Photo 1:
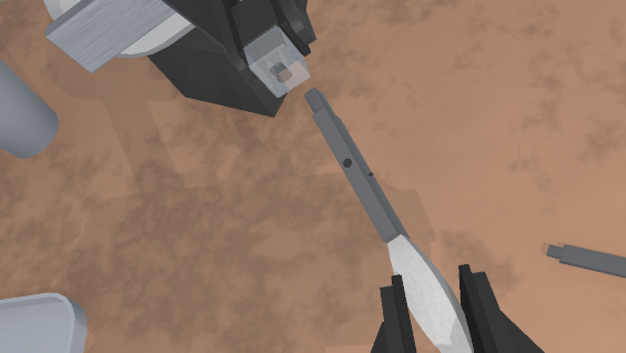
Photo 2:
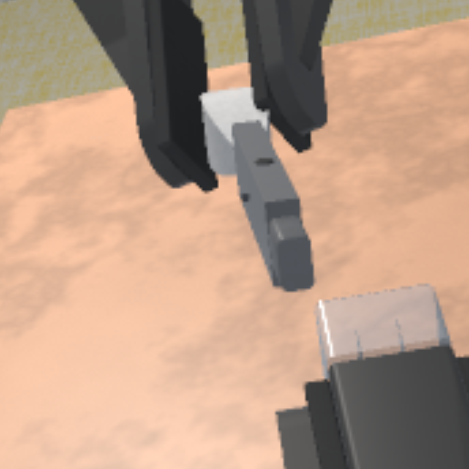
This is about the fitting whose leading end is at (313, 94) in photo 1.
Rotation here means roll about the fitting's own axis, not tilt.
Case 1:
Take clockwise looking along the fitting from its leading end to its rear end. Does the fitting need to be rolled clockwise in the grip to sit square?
no
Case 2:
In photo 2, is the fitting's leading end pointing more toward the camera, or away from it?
toward
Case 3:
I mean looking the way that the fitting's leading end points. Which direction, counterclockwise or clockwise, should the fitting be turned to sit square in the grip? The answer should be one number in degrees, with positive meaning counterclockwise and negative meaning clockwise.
-22
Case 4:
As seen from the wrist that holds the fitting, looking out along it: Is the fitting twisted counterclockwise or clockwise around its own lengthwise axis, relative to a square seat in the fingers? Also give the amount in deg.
counterclockwise, 22°
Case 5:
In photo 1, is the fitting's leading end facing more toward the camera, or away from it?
away
